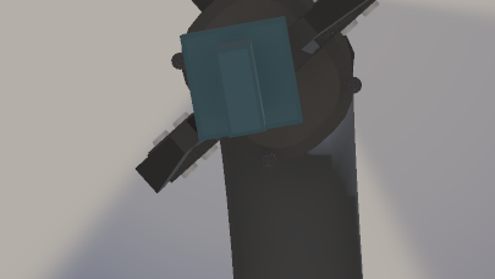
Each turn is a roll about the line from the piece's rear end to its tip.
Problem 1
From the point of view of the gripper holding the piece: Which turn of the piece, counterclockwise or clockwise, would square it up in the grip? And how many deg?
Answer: 31.7° clockwise
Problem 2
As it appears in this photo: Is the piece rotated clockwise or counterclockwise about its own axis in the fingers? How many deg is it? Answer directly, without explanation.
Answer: 31.7° clockwise
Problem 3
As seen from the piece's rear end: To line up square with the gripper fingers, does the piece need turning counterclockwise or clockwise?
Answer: clockwise
